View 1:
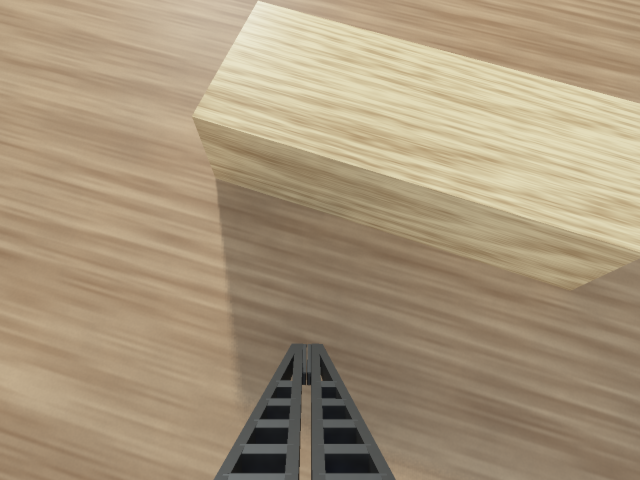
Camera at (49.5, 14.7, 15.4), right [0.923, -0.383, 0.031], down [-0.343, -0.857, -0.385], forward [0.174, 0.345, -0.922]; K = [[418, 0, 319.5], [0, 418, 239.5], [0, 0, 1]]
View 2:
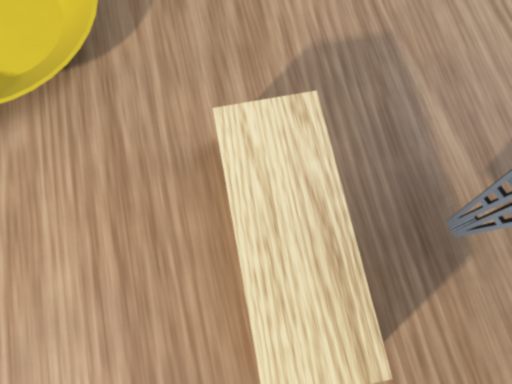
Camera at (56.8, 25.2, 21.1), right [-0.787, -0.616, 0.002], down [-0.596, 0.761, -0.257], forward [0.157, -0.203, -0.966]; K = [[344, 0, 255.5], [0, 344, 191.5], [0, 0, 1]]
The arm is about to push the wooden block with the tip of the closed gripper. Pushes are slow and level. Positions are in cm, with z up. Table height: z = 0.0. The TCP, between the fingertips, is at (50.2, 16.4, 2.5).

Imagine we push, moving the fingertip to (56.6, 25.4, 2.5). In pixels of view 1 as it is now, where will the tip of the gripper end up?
(370, 74)

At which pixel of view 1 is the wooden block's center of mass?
(414, 145)

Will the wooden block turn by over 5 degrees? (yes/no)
yes

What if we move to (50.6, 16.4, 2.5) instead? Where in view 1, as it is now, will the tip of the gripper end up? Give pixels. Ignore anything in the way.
(319, 344)
